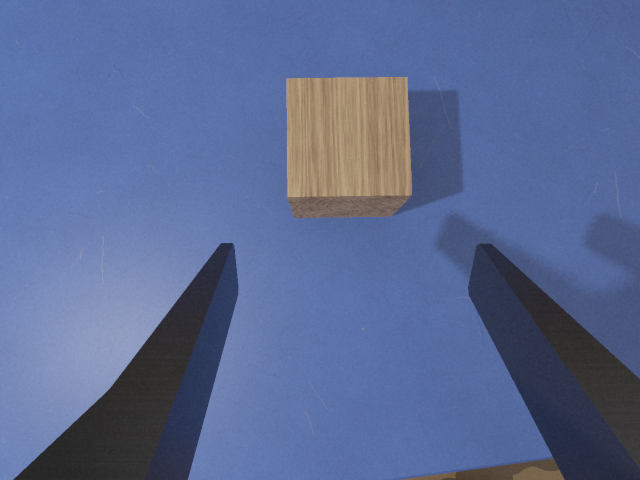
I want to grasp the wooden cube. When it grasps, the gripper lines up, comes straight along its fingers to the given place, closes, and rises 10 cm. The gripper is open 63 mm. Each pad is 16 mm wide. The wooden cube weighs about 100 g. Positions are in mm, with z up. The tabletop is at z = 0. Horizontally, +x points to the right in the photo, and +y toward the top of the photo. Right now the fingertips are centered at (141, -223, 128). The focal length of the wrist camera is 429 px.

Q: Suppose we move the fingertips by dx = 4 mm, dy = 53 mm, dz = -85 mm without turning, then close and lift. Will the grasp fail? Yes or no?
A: No
